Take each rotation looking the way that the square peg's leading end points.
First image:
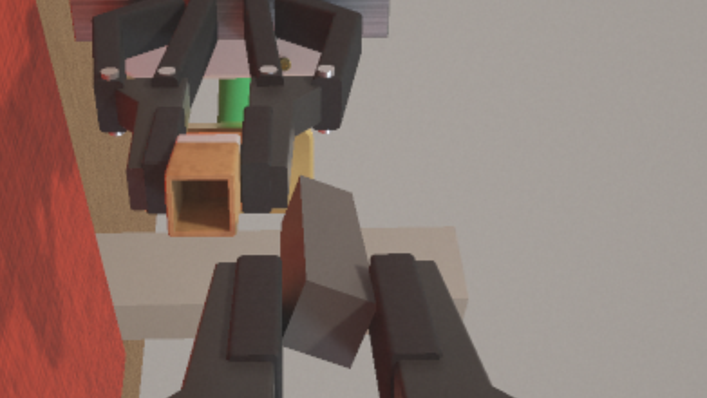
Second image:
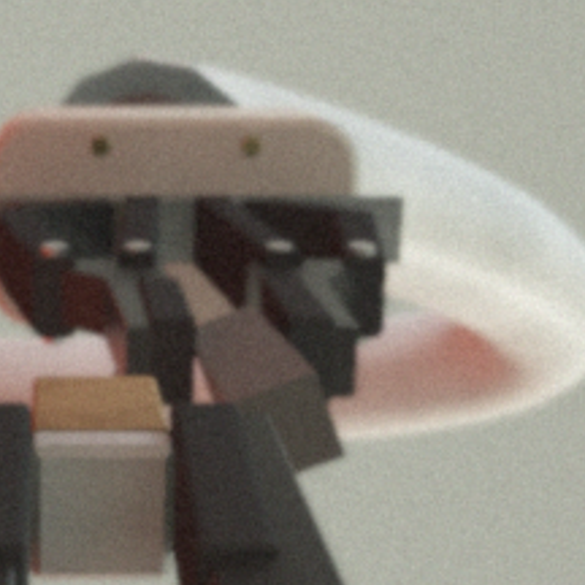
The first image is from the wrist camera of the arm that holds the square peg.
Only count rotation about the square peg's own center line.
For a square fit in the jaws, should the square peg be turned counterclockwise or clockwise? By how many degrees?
21° counterclockwise
